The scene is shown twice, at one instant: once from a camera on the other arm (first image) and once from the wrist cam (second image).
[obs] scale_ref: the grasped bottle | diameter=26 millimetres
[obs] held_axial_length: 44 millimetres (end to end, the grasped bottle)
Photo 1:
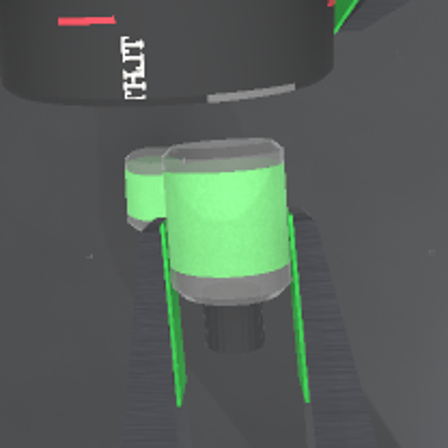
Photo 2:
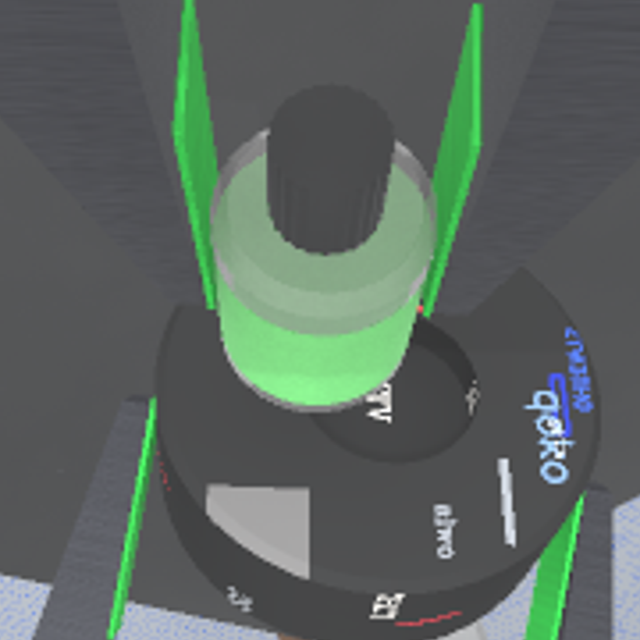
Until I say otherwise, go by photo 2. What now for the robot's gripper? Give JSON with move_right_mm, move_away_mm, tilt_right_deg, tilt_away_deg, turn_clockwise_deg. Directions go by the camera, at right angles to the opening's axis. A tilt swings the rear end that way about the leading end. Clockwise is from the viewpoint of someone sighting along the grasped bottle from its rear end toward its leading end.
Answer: {"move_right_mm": 12.4, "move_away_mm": 3.7, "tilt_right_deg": 1, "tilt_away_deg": 10, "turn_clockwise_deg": 0}

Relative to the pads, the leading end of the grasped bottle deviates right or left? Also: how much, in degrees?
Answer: left, 1.3°

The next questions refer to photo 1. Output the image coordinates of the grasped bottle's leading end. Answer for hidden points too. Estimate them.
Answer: (221, 143)

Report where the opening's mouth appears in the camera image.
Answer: (159, 78)

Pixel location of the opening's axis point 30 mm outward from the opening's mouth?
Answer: (165, 210)

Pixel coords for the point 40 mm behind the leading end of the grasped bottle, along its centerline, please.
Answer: (234, 323)

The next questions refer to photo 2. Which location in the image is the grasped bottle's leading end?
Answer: (314, 332)

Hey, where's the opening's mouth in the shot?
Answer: (389, 384)

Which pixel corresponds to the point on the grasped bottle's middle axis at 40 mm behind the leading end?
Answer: (329, 163)

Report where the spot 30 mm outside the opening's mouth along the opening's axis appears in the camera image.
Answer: (426, 258)

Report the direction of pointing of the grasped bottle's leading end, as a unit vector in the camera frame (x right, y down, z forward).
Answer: [-0.01, 0.29, 0.96]

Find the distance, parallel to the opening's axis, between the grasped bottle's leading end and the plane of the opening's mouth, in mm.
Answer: 14 mm

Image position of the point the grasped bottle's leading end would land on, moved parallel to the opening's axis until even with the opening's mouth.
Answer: (305, 386)

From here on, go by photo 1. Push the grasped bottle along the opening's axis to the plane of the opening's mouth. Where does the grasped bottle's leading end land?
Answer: (219, 77)

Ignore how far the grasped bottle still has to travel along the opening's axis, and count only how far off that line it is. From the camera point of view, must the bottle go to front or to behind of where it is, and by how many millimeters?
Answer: To behind, 2 mm

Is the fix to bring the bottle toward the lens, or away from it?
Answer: Away from the lens, 2 mm.
